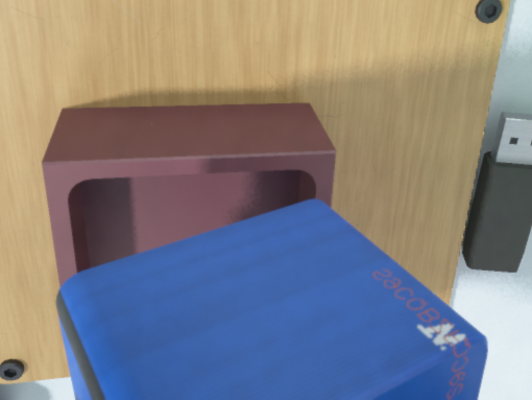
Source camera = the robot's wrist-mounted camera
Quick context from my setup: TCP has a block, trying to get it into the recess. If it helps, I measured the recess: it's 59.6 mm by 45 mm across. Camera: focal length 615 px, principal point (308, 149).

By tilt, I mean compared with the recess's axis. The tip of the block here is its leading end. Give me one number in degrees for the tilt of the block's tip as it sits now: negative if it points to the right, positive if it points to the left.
+21°

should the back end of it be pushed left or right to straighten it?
left

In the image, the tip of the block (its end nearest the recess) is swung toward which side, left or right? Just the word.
left

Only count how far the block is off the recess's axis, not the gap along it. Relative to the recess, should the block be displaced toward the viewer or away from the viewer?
Away from the viewer

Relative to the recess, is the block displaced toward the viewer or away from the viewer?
Toward the viewer

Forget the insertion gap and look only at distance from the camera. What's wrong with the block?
Too close to the camera.

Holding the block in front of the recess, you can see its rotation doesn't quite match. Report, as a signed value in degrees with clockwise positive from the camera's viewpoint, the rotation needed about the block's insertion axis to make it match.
+2 degrees

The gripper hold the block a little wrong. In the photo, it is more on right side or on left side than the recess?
Right side

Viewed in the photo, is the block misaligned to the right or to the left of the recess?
Right

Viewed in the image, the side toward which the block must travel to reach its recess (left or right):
Left
